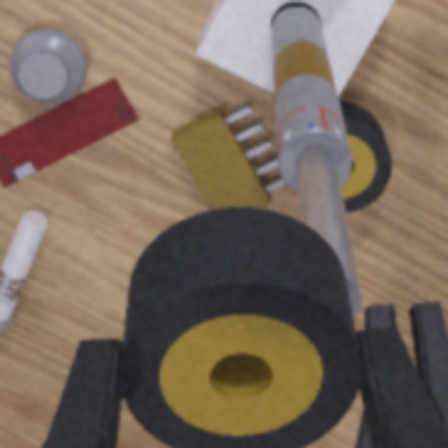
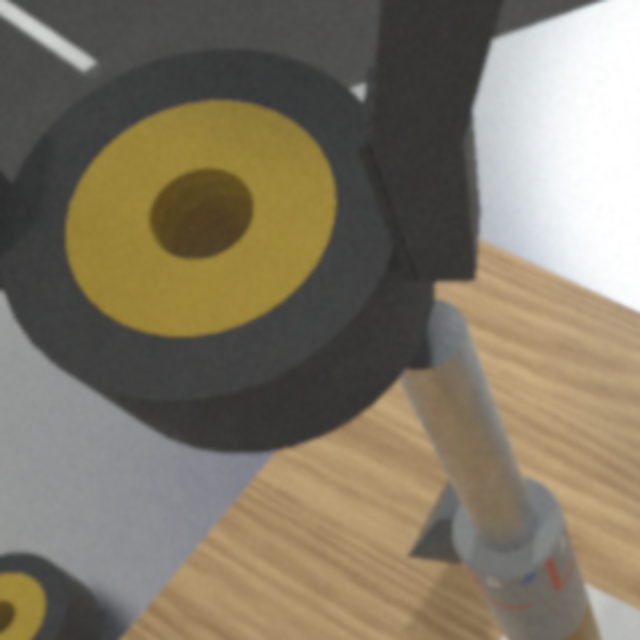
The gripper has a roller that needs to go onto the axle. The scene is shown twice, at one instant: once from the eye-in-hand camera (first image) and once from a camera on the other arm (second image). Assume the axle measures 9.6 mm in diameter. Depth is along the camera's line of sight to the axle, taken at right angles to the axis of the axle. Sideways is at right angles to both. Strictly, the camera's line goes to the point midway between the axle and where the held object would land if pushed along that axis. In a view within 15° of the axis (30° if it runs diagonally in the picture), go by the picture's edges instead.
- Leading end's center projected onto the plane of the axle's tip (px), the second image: (278, 310)
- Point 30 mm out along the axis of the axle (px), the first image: (351, 421)
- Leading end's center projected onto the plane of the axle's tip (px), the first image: (238, 280)
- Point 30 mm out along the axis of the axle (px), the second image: (342, 145)
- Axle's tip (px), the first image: (334, 300)
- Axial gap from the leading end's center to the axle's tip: 3.6 mm
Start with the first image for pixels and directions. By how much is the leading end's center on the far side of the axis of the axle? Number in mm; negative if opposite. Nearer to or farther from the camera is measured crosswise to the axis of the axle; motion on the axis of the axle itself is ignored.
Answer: -4.8
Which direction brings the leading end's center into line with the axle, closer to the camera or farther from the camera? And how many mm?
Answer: 4.8 mm farther
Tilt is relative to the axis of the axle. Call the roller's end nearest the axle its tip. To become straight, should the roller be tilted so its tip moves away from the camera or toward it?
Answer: It should be tilted so its tip moves away from the camera.
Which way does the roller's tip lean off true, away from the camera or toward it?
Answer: Toward
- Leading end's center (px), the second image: (267, 292)
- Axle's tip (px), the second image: (424, 333)
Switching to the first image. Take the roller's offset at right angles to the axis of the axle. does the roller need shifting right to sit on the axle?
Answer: yes
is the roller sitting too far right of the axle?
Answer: no
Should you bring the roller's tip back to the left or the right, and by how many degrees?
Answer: The right, 2.2°
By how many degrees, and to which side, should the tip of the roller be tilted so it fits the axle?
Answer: 2.2° to the right
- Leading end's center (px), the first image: (237, 292)
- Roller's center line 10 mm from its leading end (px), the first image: (239, 337)
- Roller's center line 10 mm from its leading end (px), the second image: (233, 251)
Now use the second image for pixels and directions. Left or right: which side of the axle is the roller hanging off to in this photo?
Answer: left
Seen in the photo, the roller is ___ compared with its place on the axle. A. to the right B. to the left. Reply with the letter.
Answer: B
